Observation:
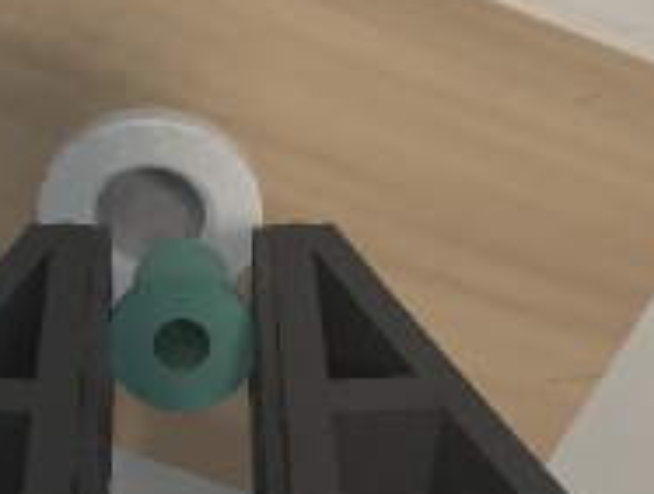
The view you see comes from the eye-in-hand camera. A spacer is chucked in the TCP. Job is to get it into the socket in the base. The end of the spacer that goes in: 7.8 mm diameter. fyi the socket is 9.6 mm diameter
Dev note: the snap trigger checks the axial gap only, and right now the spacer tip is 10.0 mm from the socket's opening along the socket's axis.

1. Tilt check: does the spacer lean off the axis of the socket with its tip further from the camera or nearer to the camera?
further

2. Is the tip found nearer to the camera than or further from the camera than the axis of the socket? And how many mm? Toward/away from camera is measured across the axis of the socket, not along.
further, 0.5 mm

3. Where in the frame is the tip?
[181, 284]

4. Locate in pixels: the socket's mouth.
[149, 220]

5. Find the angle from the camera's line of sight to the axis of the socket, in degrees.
28 deg

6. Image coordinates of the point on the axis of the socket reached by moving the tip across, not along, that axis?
[146, 277]

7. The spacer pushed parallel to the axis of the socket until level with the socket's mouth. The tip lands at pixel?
[182, 226]

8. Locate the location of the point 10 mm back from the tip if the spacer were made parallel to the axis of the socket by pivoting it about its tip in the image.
[180, 349]
